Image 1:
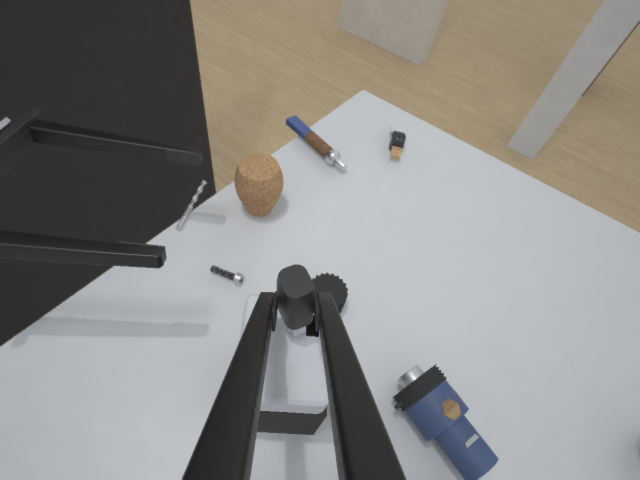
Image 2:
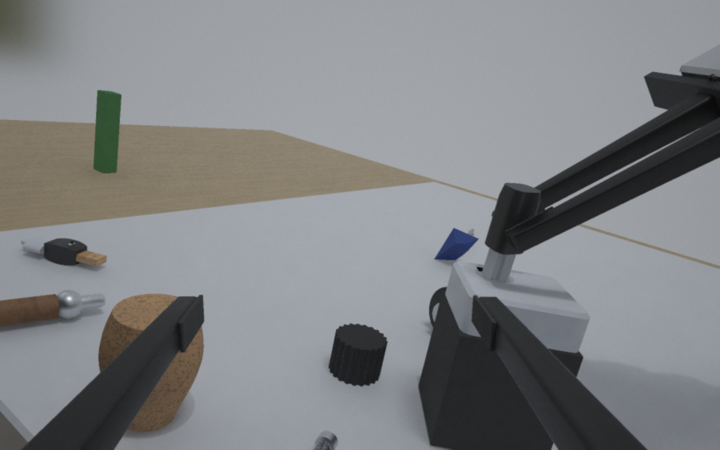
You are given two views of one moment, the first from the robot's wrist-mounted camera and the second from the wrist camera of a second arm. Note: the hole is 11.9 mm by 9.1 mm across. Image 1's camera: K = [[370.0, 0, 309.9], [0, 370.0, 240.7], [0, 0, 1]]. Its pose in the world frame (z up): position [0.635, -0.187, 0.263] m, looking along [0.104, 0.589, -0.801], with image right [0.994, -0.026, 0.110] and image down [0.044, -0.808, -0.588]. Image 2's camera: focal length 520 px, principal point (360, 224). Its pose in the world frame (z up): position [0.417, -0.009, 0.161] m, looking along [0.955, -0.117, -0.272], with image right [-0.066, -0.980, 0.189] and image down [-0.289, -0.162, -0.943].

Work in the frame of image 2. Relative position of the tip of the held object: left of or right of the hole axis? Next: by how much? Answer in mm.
right, 3.6 mm
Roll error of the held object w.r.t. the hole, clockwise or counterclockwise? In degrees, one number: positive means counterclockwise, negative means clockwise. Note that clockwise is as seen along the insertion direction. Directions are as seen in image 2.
27
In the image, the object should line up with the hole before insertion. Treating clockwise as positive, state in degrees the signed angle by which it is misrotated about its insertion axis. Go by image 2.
-27°
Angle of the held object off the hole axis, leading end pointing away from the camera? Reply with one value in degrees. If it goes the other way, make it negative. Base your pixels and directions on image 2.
4
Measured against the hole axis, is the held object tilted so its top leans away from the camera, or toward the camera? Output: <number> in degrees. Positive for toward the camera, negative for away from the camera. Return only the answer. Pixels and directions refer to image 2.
4
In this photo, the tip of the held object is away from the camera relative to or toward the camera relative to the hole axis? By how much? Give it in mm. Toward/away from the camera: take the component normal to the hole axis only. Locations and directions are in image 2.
toward, 8.6 mm
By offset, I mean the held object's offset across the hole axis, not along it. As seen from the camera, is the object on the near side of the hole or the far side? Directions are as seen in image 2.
near
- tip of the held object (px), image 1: (295, 324)
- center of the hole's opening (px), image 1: (312, 325)
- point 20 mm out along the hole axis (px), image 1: (317, 309)
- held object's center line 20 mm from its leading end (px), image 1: (295, 307)
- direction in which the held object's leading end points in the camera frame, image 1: [-0.04, 0.59, 0.80]
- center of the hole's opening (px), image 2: (488, 270)
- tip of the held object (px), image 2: (494, 276)
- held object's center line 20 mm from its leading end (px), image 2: (506, 238)
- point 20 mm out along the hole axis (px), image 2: (498, 233)
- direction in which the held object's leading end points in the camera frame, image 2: [-0.19, 0.92, 0.34]
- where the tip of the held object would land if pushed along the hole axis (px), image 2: (494, 277)
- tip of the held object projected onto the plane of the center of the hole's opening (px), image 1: (295, 325)
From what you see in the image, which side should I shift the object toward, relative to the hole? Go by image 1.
The right
